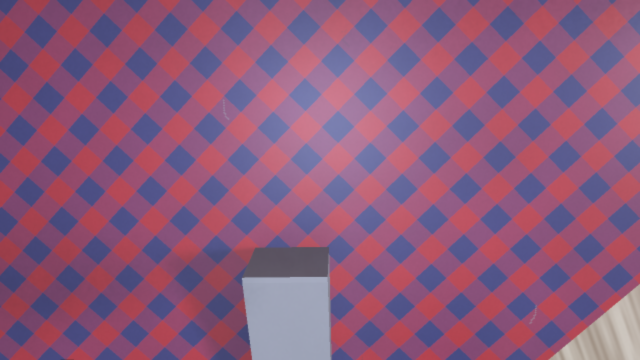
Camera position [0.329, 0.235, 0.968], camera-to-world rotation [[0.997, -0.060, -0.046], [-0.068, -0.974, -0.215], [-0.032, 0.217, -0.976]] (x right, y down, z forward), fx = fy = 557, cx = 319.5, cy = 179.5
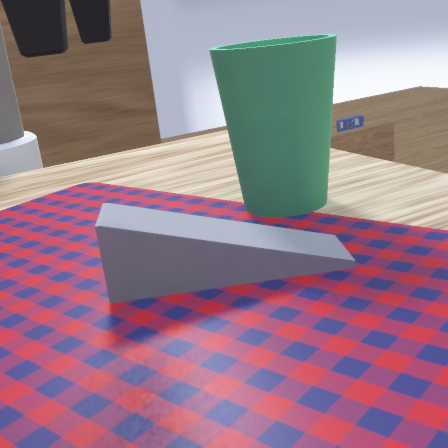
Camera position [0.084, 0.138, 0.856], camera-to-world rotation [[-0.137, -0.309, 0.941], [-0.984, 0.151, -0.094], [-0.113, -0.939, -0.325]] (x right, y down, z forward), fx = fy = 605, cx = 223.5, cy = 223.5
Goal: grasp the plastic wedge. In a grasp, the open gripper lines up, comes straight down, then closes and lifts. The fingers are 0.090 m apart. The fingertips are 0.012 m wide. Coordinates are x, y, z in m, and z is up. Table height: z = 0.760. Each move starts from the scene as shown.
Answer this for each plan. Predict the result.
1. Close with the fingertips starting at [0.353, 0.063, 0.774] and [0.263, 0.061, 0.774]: A finger hits the cup on the way in.
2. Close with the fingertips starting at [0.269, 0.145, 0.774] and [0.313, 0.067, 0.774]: It slips out as the fingers close.
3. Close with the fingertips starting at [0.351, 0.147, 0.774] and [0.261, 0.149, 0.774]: It's held firmly, and lifts cleanly.
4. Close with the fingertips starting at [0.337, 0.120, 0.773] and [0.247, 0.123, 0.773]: It's held firmly, and lifts cleanly.
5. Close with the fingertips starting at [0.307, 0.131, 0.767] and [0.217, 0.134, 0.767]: A finger hits the plastic wedge on the way in.
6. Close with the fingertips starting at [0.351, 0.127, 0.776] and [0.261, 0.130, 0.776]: It's held firmly, and lifts cleanly.
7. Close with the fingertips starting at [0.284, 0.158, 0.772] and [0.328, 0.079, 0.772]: It slips out of the fingers as they lift.
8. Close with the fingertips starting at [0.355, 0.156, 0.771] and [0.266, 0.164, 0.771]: It's held firmly, and lifts cleanly.
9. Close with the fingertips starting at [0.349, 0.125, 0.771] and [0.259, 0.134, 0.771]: It's held firmly, and lifts cleanly.
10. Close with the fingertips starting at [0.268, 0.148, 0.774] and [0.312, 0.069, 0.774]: It slips out of the fingers as they lift.
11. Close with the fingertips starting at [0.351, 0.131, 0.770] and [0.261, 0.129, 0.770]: It's held firmly, and lifts cleanly.
